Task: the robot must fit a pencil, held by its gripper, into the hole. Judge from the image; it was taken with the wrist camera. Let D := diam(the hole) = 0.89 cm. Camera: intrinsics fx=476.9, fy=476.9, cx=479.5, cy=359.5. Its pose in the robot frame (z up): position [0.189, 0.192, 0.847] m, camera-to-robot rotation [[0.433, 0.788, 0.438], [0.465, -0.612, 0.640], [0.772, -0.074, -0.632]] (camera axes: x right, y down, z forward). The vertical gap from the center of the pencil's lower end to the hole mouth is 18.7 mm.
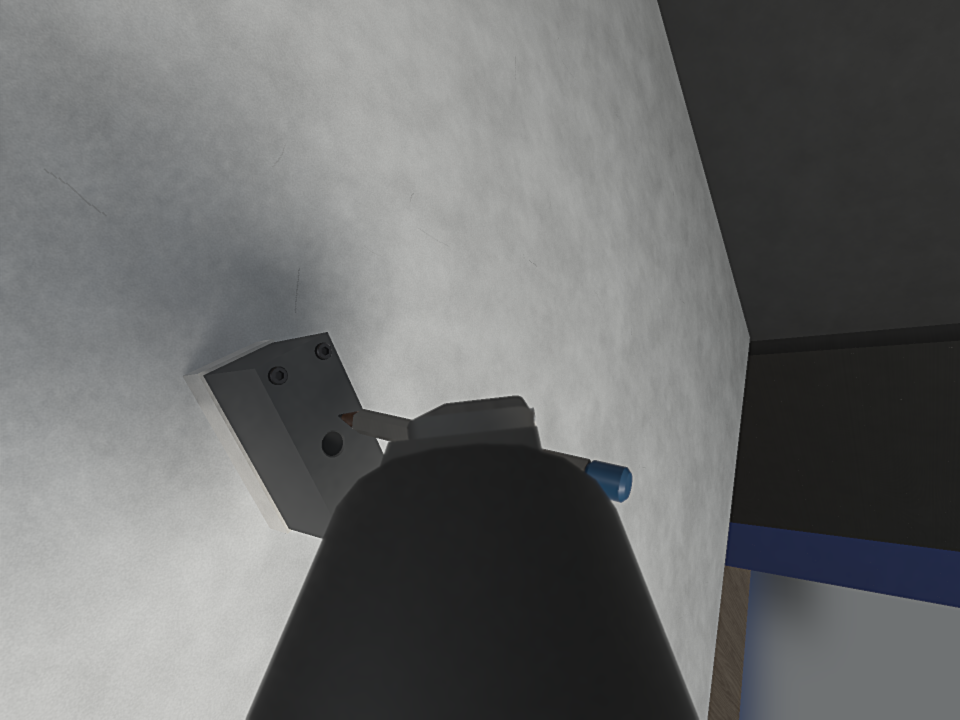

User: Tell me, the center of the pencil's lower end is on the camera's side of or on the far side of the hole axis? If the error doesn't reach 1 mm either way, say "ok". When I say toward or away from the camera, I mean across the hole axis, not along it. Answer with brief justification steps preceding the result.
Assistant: Leading end at (339, 415), hole at (333, 443)
Gap along the axis ≈ 18.7 mm
Pushed straight in, it lands at (308, 415)
Its miss has a component of 27.8 px towards the camera
Scale that way ≈ 2.46 px/mm
Offset = 27.8 / 2.46 = 11.3 mm
So: Camera's side
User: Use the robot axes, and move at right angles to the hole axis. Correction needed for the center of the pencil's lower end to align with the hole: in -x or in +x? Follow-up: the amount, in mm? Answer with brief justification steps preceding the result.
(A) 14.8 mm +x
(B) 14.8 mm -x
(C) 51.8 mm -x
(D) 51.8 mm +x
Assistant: Move down in the image ≈ 9.6 mm, along [0.69, -0.72, 0.00]
Move away from the camera ≈ 11.3 mm, along [0.72, 0.69, 0.00]
x: 9.6 × 0.69 + 11.3 × 0.72 = 14.8 mm
So: A
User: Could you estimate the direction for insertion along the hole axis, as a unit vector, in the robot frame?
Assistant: [0.00, 0.00, -1.00]
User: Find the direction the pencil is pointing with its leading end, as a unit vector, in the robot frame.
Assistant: [-0.21, 0.02, -0.98]
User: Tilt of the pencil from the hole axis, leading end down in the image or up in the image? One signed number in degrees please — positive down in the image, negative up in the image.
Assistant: -9
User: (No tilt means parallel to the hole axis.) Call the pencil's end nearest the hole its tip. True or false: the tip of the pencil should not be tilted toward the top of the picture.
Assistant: True
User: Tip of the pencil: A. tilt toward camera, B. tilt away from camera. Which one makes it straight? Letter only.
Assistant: B
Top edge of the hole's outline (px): (334, 431)
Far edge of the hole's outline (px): (343, 443)
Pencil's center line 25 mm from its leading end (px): (395, 429)
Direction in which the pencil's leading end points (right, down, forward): [-0.84, -0.10, 0.54]
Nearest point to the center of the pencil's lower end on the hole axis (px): (365, 445)
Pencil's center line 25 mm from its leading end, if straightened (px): (388, 415)
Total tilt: 12 degrees
